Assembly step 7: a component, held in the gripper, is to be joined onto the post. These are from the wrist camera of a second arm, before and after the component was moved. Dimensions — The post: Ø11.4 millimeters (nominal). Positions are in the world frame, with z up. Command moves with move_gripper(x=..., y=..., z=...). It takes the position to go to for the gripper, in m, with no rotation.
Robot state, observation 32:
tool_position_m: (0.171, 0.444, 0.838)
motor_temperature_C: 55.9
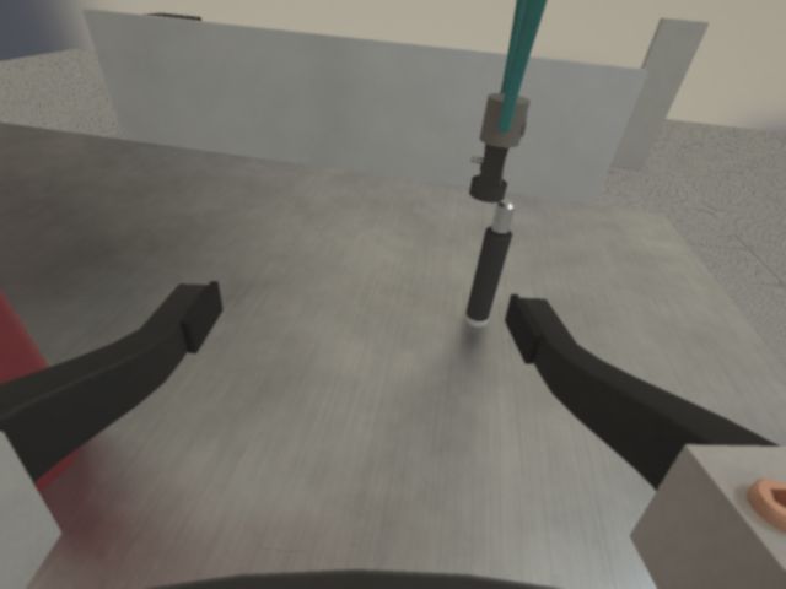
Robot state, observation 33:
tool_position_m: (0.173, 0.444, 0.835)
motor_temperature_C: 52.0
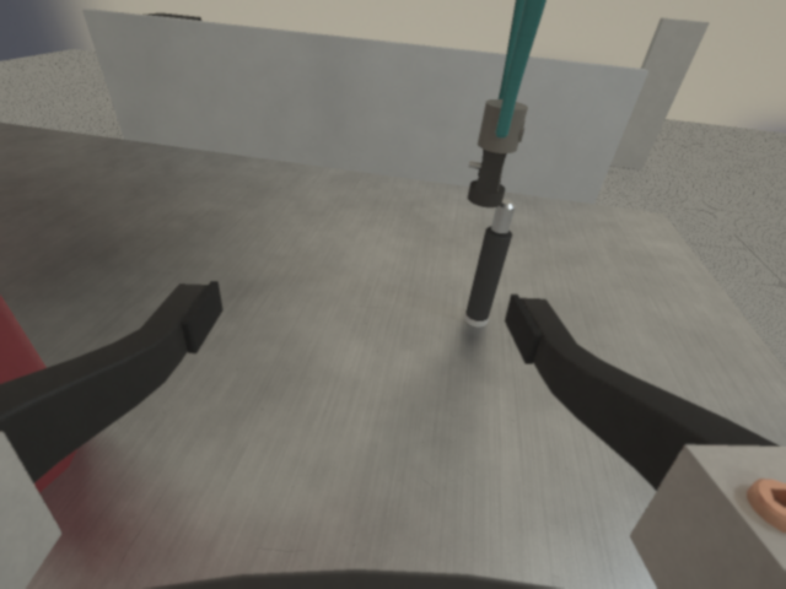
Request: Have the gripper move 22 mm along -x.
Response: move_gripper(x=0.151, y=0.444, z=0.835)
